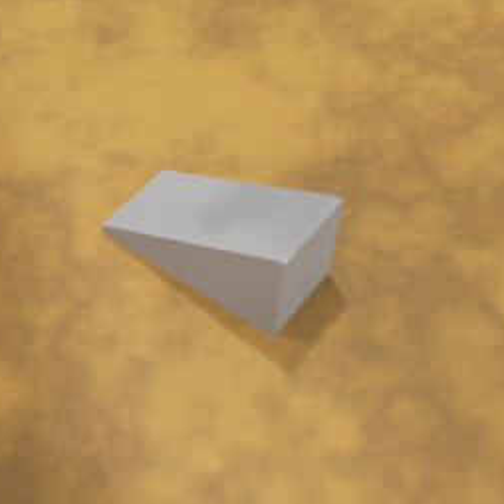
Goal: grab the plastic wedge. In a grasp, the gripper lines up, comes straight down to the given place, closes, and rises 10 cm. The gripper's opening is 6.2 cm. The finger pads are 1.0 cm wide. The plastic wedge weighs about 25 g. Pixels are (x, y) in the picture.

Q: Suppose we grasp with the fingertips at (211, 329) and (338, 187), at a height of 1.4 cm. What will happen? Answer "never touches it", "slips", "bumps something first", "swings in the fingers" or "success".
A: success
